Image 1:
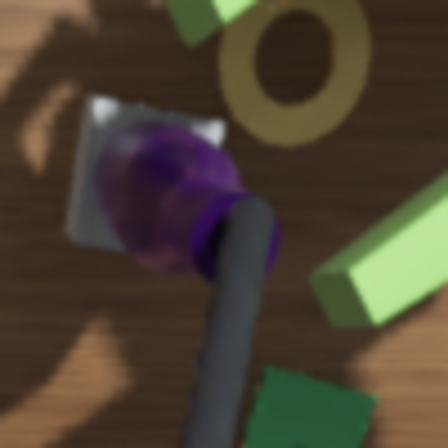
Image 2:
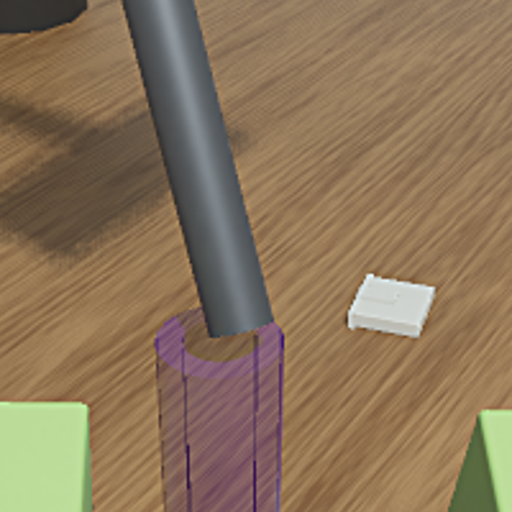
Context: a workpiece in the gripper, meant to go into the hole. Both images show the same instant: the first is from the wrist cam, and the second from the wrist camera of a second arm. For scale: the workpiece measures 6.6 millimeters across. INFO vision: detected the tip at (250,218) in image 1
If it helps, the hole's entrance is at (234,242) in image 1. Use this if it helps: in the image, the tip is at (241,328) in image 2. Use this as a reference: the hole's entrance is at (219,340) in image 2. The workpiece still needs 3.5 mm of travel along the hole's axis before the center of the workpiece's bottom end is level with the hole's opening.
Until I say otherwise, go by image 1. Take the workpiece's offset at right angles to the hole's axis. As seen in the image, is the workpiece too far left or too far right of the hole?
Too far right
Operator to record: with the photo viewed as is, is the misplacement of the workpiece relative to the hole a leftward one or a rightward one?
Rightward
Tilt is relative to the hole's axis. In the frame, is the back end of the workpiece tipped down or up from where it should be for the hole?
down
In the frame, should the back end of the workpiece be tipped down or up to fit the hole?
up
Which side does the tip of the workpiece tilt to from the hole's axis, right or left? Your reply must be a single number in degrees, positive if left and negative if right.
-14
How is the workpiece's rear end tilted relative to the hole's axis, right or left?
Left
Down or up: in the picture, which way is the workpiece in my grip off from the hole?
up
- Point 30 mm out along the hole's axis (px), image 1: (273,268)
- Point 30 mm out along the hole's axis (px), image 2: (216,57)
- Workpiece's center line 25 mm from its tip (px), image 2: (176,74)
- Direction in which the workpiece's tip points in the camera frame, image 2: [0.24, 0.95, 0.20]
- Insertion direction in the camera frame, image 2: [-0.01, 0.79, 0.61]
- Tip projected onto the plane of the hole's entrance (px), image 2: (241,357)
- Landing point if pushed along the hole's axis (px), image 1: (246,216)
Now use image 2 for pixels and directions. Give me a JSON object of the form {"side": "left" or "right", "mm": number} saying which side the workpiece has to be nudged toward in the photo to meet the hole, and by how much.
{"side": "left", "mm": 2}
